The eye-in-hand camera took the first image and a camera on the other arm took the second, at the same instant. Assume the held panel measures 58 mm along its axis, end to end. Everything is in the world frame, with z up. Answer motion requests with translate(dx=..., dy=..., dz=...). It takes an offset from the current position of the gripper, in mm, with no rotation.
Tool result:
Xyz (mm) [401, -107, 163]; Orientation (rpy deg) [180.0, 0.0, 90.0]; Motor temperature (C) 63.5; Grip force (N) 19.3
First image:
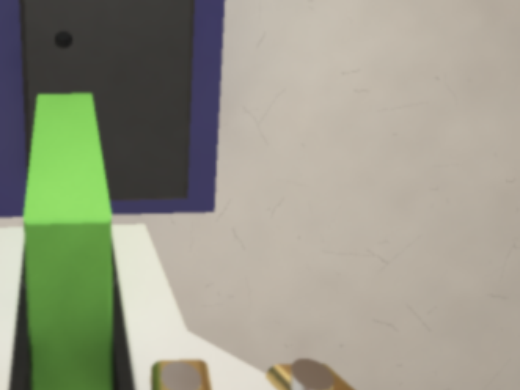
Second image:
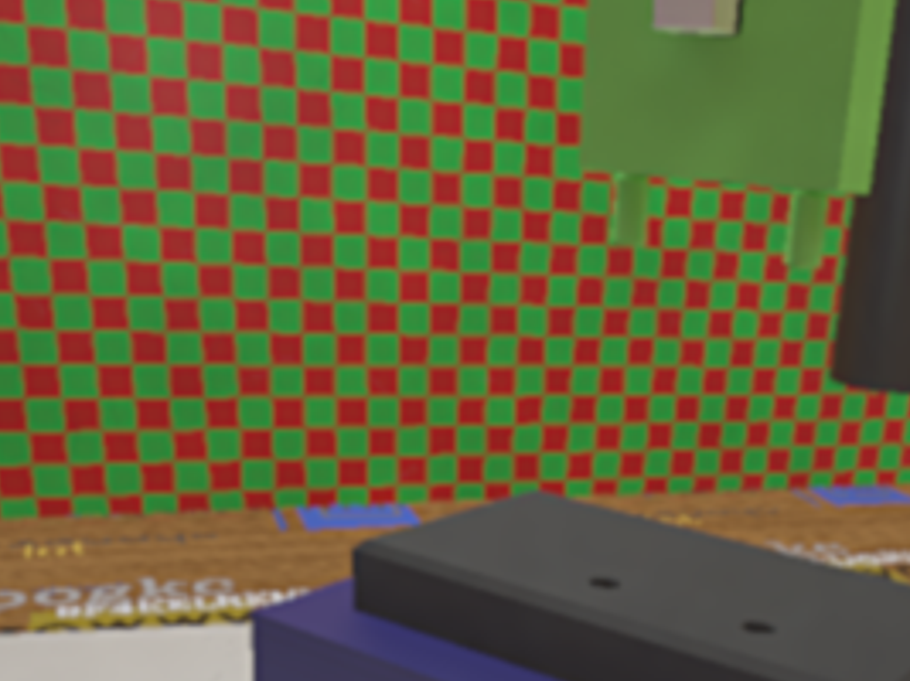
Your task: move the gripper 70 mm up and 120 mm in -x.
translate(dx=-120, dy=0, dz=70)
